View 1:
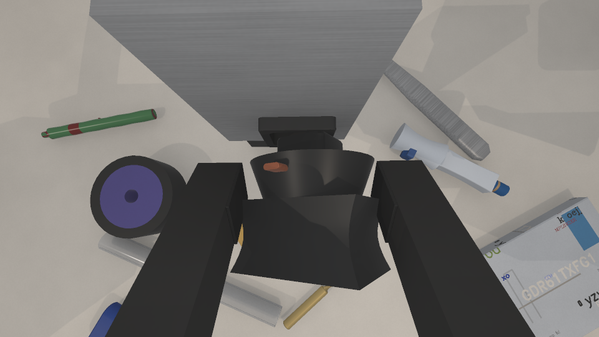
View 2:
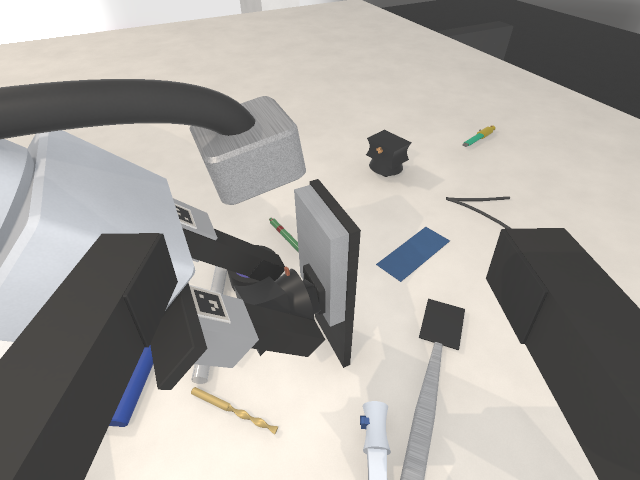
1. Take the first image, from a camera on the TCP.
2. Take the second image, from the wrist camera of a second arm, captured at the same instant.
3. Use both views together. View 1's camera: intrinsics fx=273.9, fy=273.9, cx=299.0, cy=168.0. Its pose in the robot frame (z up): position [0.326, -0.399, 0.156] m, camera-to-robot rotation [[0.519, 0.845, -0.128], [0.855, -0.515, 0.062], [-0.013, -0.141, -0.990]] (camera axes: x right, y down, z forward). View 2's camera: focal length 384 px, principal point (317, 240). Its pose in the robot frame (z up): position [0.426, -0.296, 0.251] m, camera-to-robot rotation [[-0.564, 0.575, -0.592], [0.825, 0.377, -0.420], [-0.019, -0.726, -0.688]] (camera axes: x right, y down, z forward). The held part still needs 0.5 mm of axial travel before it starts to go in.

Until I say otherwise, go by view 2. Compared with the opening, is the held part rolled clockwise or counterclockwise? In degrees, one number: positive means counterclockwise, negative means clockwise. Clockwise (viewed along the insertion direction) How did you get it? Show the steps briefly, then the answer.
Across its leading end, its midline runs from (310, 282) to (315, 307)
Matched to the opening, that would run from (313, 286) to (313, 303)
So it's rolled about 31° counterclockwise
So: 31
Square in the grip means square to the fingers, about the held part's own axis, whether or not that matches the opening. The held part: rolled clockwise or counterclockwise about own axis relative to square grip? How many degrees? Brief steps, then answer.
Across its leading end, its midline runs from (310, 282) to (315, 307)
Square in the fingers, that would run from (313, 286) to (313, 303)
So it's rolled about 31° counterclockwise
So: Counterclockwise, 31°
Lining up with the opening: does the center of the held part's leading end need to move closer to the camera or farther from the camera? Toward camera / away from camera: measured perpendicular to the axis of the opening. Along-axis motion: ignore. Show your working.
View 2: leading end at (313, 295), opening at (310, 290)
View 1: leading end at (310, 140), opening at (297, 139)
Let g be the gap along the axis, d the offset away from view 2's camera, and s the offset downward in view 2
s ≈ 3.2 mm
In view 2 it looks -0.3 mm out along the axis: 0.97 g + 0.24 d = -0.3
In view 1 it looks 4.4 mm across the axis (right is positive): -0.58 d + 0.81 s = 4.4
Solving: g = 0.5 mm, d = -3.1 mm
So: Farther
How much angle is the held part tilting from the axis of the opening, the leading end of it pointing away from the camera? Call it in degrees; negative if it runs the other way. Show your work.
If it were straight, the held part would be seen about 76° from end-on
It's seen about 75° from end-on
Its rear end leans 76 - 75 = 1° closer to the camera, so its leading end points farther from the camera
So: 1
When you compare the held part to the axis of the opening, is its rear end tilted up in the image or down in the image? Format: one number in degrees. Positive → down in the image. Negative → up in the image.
-1
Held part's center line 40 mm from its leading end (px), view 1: (312, 262)
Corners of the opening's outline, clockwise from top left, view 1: (268, 132), (326, 132), (322, 145), (274, 145)
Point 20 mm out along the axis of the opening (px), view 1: (298, 197)
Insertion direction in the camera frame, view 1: [-0.01, -0.99, 0.14]
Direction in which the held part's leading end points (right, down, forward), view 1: [0.00, -0.98, 0.18]
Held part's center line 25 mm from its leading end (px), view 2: (274, 308)
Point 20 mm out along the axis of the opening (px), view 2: (281, 301)
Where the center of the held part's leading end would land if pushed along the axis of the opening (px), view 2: (313, 294)
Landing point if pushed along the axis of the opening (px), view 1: (310, 138)
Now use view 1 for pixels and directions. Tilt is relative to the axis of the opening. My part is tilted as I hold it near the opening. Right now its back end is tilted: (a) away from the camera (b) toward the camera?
b
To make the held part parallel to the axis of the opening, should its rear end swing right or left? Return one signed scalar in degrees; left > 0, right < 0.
0
